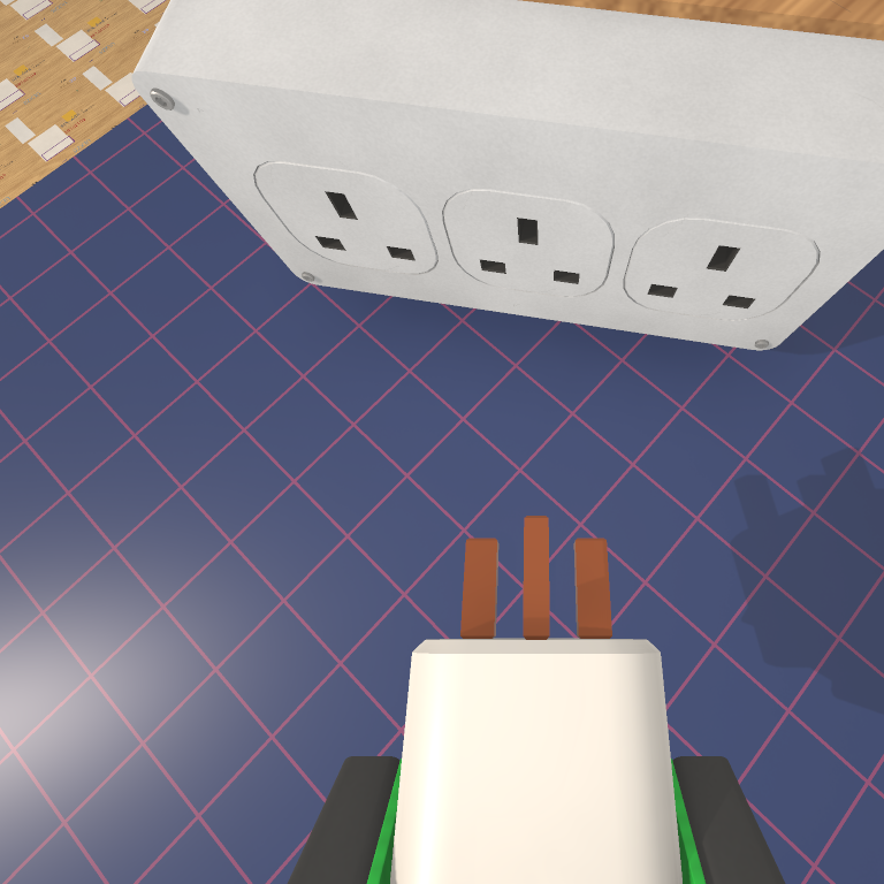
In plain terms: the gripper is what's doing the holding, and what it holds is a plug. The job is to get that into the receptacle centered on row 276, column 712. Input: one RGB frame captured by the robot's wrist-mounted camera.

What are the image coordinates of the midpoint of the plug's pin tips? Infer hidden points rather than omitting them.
(536, 529)
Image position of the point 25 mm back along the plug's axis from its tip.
(536, 680)
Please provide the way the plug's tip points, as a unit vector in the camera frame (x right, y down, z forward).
[0.00, -0.92, 0.39]
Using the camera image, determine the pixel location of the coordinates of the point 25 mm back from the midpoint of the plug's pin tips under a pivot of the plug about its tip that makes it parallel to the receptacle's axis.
(511, 674)
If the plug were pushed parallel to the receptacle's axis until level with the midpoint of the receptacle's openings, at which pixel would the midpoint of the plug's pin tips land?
(593, 197)
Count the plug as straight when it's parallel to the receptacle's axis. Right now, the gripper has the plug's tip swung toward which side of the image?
Left
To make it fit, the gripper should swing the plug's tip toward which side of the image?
Right
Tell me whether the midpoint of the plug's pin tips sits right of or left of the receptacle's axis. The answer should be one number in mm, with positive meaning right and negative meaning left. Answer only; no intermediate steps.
-30.9
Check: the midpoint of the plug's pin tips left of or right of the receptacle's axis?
Left
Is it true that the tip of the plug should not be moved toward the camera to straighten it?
No
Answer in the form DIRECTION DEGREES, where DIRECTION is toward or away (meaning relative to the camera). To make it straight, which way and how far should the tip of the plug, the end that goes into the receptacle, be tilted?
toward 7
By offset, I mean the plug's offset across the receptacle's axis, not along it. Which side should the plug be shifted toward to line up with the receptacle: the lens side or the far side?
the far side
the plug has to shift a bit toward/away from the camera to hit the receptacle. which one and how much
away, 27.0 mm
